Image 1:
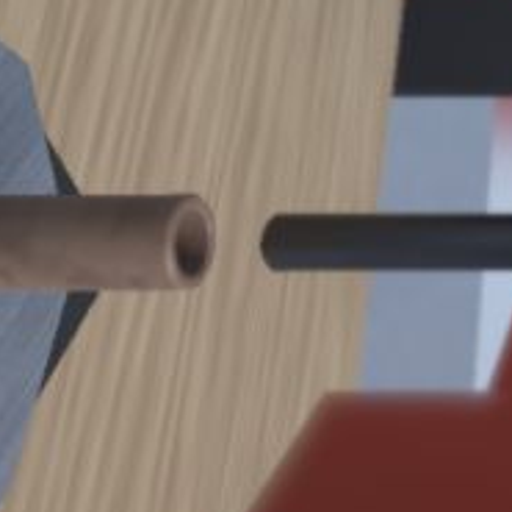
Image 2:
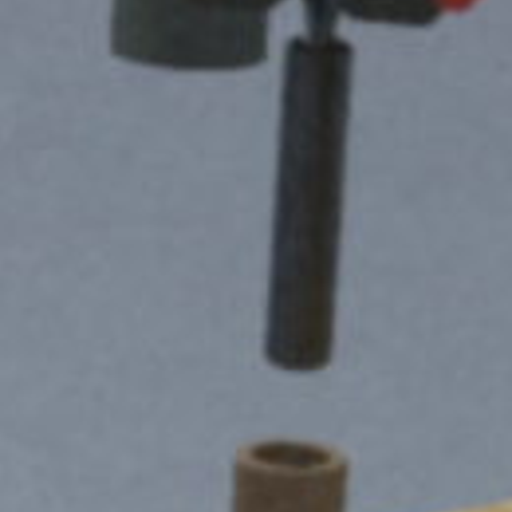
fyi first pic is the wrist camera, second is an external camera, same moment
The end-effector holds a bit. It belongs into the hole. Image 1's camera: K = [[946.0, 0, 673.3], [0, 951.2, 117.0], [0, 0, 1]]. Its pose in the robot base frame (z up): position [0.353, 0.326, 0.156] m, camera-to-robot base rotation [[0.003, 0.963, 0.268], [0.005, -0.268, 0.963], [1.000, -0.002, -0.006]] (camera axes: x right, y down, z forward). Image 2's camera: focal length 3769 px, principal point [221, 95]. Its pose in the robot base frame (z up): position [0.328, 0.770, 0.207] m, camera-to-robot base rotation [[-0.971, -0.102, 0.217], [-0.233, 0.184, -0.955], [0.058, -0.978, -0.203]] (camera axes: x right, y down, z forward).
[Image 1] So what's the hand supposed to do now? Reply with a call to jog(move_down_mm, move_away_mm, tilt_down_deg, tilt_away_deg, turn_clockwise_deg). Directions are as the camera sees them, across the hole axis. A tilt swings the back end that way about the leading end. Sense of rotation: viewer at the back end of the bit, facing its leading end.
jog(0.0, 0.1, 0, 0, 0)
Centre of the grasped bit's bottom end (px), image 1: [271, 242]
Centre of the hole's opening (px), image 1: [194, 242]
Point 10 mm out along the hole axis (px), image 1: [279, 242]
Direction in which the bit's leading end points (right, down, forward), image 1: [-1.00, 0.00, 0.01]
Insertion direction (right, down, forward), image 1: [-1.00, 0.00, 0.01]
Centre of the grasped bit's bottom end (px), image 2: [297, 364]
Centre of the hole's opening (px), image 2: [291, 454]
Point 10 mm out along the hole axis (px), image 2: [297, 354]
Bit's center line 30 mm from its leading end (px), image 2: [318, 58]
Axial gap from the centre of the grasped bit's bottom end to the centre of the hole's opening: 9.0 mm
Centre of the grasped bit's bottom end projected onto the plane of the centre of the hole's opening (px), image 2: [291, 454]
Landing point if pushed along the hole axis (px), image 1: [193, 242]
